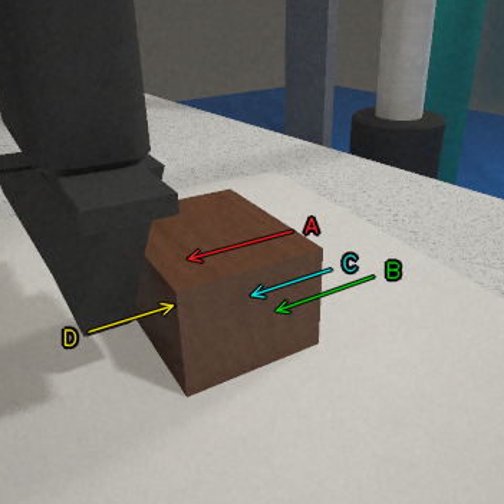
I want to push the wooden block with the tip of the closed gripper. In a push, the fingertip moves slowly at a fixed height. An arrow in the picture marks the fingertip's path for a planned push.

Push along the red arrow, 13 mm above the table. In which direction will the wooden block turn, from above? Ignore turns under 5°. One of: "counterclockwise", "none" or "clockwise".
counterclockwise
